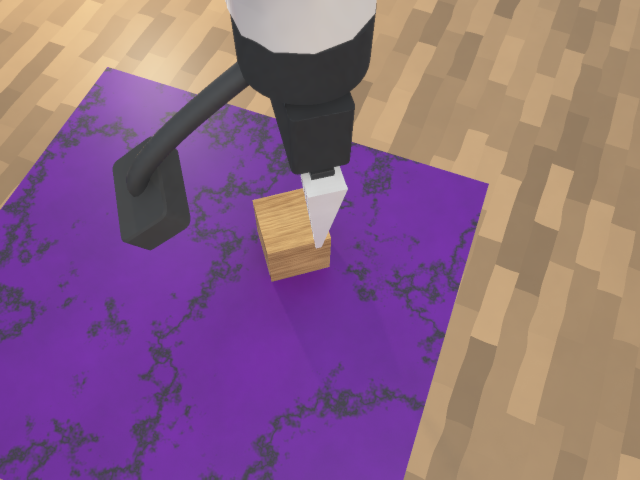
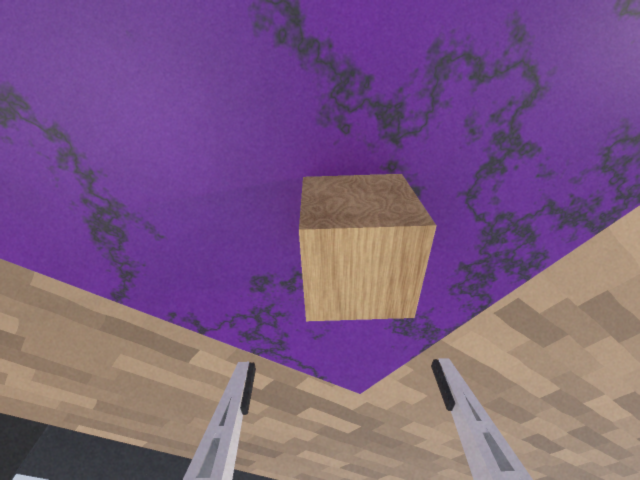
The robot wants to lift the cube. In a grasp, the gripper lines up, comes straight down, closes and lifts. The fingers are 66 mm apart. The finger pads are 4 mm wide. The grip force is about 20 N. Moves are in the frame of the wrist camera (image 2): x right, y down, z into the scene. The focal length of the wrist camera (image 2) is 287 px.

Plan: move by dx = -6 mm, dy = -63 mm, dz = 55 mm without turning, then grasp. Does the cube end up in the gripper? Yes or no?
No
